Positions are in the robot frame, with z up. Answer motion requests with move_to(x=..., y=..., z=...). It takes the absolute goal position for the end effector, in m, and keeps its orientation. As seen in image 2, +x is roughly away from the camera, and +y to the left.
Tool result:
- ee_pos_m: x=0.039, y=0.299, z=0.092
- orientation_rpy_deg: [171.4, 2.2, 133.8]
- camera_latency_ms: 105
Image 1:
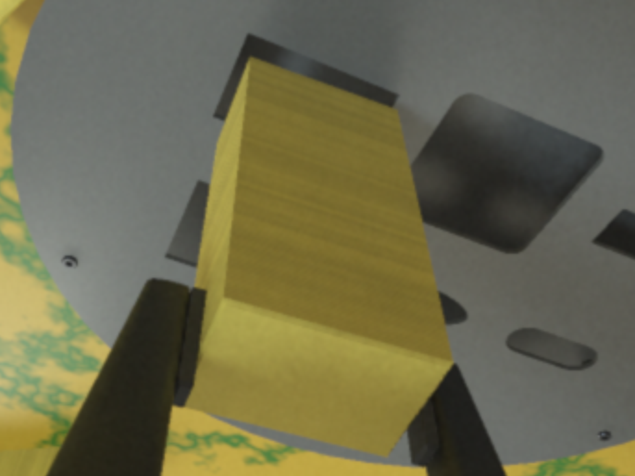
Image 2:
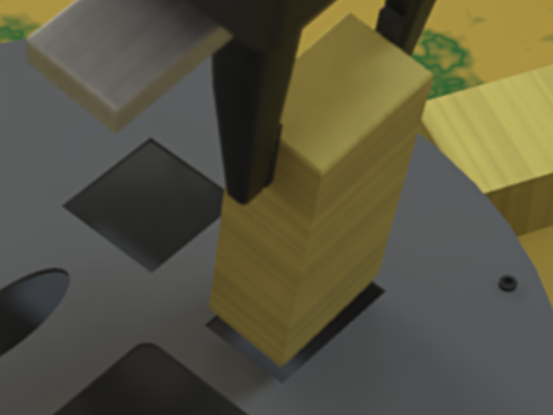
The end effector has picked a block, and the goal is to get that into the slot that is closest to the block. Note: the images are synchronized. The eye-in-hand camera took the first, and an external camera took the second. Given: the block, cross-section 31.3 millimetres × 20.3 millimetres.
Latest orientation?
[171.4, 2.2, 133.8]
